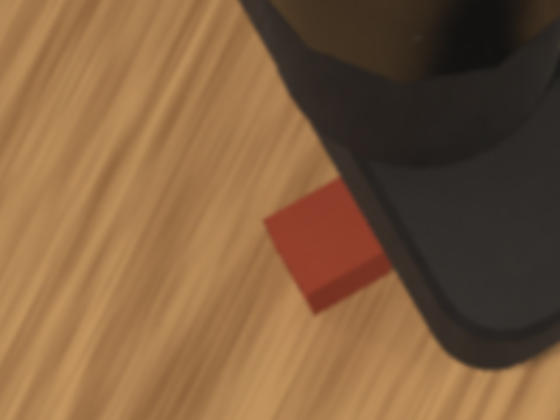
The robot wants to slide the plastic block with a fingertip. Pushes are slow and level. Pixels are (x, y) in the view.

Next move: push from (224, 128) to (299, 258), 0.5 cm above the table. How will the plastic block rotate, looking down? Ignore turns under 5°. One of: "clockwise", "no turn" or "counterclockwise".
counterclockwise
